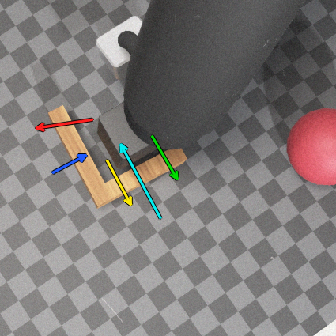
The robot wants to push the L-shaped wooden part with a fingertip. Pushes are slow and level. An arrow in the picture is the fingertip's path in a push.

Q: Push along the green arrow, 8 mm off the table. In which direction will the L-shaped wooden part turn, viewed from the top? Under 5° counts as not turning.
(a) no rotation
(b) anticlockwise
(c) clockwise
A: c
